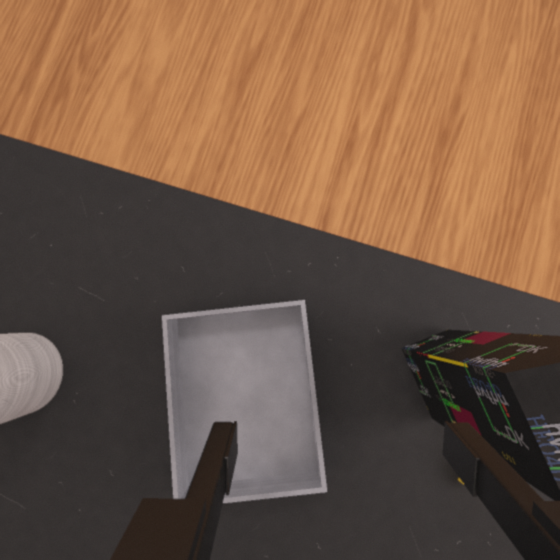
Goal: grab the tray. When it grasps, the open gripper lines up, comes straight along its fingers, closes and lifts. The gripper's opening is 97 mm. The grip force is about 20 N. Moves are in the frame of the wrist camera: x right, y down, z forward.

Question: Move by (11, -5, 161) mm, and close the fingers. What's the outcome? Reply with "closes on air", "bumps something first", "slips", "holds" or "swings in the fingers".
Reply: holds

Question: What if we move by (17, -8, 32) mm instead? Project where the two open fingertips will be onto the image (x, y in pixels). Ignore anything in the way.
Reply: (274, 395) and (444, 396)

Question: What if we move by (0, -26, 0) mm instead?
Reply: (237, 382) and (443, 382)
